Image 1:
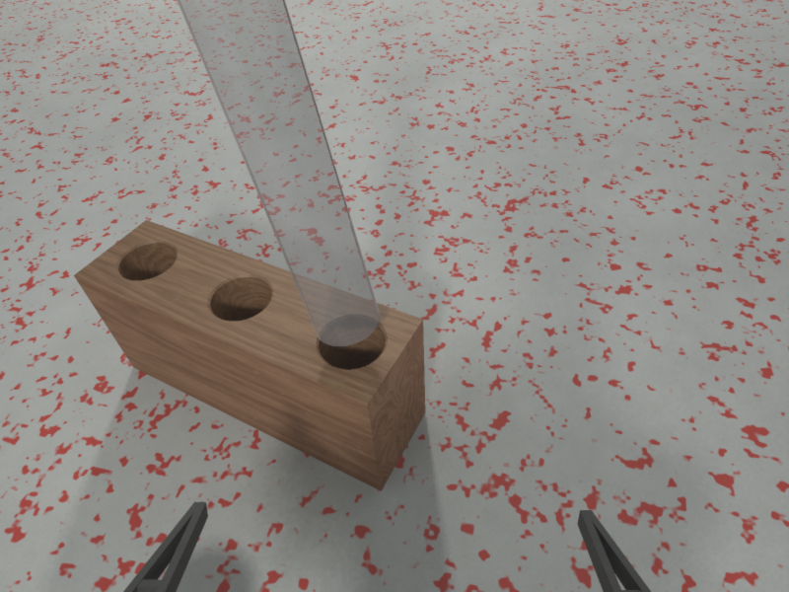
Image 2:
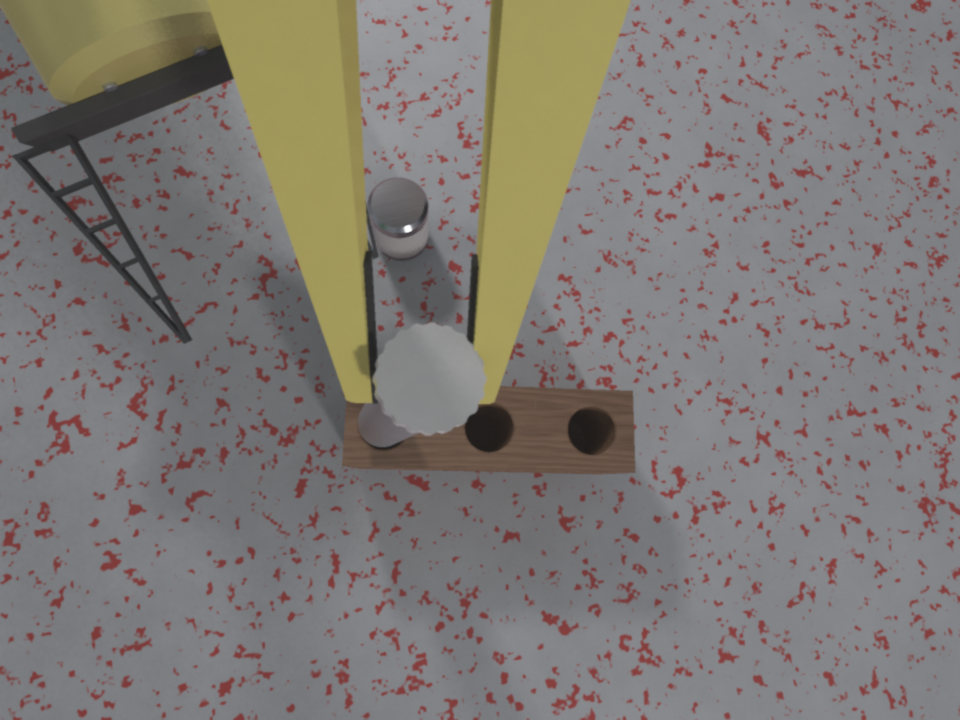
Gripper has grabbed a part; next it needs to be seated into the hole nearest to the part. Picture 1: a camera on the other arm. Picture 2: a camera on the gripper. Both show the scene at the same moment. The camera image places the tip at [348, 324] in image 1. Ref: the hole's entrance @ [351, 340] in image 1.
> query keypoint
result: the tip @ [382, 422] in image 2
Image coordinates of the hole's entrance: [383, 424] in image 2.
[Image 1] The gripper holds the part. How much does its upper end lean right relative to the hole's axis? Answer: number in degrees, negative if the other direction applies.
-7
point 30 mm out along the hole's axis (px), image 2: [377, 417]
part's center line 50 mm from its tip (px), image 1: [299, 187]
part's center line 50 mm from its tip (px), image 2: [396, 410]
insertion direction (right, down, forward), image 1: [0.05, 0.70, 0.72]
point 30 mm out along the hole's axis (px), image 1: [340, 274]
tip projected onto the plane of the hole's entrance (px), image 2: [384, 424]
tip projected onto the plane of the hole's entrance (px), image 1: [351, 340]
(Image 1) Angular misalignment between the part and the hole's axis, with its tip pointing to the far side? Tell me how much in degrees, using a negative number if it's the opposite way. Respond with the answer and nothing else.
-6
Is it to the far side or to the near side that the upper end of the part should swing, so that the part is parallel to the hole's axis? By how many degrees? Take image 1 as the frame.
near side, 6°
